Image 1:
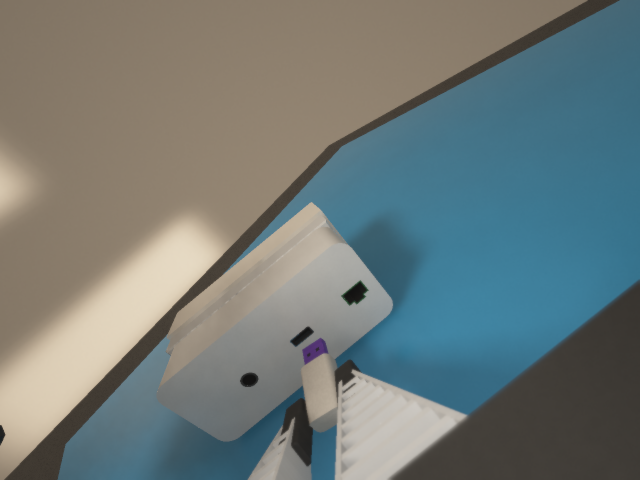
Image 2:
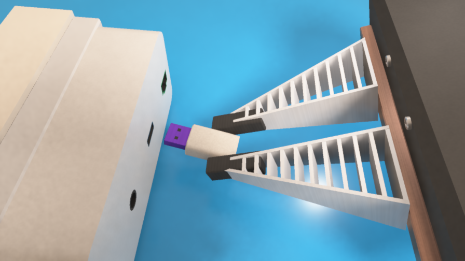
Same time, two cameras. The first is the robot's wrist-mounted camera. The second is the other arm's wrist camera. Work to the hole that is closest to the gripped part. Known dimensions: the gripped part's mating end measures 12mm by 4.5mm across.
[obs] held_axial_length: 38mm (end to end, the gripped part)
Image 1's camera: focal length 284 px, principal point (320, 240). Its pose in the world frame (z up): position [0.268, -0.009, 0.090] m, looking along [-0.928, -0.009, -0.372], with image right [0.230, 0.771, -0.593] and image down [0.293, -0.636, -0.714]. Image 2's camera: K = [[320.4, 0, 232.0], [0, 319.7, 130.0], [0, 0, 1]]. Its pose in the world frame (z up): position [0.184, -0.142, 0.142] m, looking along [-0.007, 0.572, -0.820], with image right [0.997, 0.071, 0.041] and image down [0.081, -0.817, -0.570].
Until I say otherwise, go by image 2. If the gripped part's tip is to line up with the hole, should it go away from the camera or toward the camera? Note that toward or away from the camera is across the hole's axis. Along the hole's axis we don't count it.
toward

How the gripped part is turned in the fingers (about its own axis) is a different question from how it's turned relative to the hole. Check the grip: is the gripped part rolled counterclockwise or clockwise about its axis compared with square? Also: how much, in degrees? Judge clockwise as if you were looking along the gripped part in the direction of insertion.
0°

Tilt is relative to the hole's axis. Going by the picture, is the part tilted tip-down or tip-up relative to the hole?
tip-up

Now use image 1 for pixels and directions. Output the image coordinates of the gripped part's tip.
(313, 345)

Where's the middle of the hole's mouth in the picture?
(302, 336)

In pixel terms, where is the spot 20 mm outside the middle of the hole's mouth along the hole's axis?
(309, 362)

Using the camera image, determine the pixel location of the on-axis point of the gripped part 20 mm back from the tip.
(321, 379)

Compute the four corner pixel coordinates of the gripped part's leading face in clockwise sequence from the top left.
(301, 349), (320, 337), (325, 341), (306, 353)

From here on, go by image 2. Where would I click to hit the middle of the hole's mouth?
(150, 134)

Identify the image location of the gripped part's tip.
(167, 133)

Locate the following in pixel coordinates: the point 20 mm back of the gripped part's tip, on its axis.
(203, 142)

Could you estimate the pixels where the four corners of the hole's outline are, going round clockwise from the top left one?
(152, 121), (153, 127), (148, 146), (147, 141)

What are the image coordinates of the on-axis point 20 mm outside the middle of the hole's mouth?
(188, 137)

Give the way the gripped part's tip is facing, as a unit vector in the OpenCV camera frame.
[-0.97, -0.25, -0.01]

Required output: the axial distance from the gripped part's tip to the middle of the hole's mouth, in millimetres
7.8 mm

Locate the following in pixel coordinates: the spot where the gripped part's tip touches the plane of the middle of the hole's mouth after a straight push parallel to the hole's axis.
(152, 132)

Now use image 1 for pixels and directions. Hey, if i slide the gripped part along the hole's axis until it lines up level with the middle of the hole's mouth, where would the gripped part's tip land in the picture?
(310, 336)
